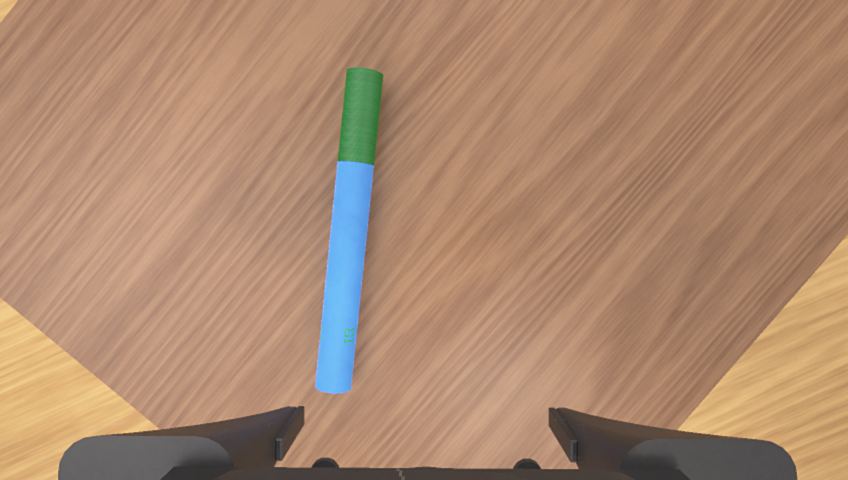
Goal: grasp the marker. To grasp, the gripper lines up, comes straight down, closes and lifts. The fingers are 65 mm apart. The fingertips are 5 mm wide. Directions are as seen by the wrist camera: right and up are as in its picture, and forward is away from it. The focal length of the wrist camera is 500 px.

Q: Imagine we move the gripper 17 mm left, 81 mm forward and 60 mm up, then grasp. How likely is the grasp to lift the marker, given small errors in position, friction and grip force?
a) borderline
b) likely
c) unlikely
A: c

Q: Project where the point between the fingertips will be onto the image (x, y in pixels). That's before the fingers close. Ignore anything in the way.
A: (385, 208)
